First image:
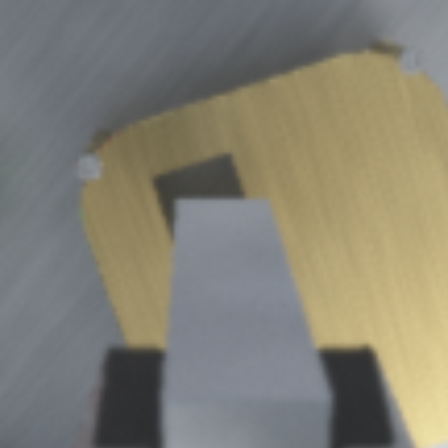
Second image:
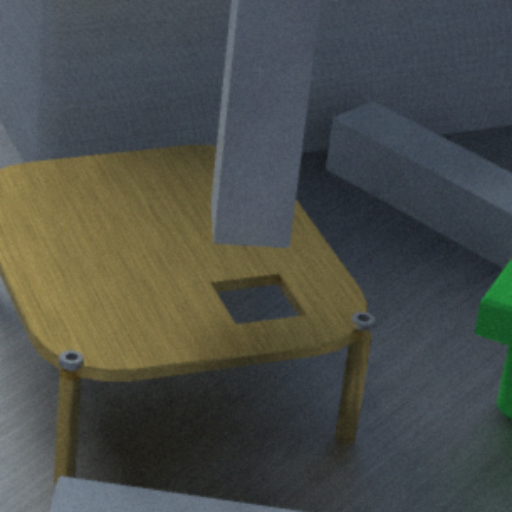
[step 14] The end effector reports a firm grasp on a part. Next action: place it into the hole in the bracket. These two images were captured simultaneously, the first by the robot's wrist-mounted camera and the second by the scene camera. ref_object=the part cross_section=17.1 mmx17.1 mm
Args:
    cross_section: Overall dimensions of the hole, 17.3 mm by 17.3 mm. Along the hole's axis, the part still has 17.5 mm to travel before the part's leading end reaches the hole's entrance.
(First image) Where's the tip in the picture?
(222, 241)

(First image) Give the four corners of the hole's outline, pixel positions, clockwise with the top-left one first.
(149, 177), (230, 151), (256, 229), (176, 254)

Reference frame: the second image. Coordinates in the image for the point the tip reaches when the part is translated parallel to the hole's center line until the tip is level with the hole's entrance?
(242, 289)

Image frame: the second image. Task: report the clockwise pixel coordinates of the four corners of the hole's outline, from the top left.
(209, 282), (279, 273), (306, 315), (235, 324)

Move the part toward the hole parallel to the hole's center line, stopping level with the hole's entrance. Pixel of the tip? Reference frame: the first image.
(220, 219)

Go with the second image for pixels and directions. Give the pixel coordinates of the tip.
(249, 226)

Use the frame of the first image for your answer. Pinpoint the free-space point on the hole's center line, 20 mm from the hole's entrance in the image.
(204, 228)

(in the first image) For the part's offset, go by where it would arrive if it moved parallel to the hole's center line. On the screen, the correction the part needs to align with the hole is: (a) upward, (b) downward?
(a) upward

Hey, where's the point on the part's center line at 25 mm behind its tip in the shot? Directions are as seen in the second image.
(260, 131)

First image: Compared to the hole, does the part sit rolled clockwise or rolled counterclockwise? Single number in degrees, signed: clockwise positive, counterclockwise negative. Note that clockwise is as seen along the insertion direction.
18

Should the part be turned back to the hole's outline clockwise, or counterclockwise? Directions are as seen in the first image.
counterclockwise

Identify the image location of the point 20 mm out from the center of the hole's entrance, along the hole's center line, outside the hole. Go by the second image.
(266, 225)

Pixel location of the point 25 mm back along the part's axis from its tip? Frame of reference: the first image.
(226, 281)

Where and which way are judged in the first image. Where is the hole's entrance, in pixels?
(203, 203)

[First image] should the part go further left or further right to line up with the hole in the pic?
further left

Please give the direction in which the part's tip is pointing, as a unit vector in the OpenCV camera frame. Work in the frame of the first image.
[-0.02, -0.05, 1.00]

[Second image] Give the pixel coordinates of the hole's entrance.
(257, 298)

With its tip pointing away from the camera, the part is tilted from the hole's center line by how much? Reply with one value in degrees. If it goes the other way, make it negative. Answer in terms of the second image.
0
